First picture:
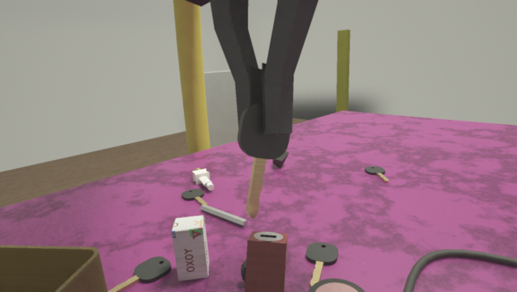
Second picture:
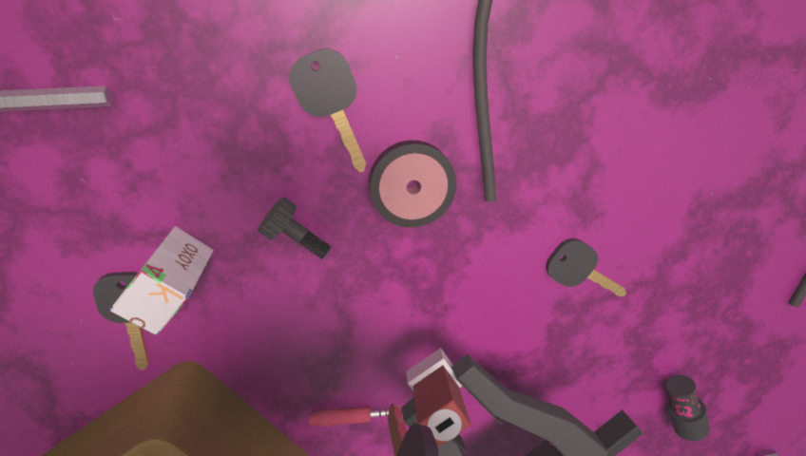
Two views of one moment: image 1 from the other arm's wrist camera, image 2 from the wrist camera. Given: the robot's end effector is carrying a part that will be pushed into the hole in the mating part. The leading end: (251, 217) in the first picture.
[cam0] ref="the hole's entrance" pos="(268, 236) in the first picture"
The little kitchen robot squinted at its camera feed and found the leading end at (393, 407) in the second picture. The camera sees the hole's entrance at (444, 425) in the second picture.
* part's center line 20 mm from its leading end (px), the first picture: (258, 176)
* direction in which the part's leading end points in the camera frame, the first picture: [-0.15, 0.99, 0.02]
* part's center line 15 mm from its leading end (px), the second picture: (398, 428)
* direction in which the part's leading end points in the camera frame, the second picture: [-0.15, -0.08, 0.98]
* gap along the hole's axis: 3 mm
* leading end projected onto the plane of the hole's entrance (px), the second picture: (393, 403)
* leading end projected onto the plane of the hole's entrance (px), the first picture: (251, 223)

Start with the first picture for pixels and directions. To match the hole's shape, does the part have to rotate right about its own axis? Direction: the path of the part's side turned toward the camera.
no

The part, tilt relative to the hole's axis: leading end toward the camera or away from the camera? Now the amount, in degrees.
1° away

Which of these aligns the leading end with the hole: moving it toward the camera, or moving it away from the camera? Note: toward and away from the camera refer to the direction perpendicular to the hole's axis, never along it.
toward

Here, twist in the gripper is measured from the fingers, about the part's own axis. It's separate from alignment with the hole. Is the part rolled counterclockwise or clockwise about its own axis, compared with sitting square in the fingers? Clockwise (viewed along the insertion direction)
clockwise

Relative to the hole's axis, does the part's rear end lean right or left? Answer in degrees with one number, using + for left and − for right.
-6

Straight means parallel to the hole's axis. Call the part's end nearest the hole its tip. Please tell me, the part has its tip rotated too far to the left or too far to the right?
Too far to the left.

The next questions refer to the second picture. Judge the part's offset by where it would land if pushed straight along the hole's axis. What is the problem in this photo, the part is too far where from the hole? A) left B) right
A

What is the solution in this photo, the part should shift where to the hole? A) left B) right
B
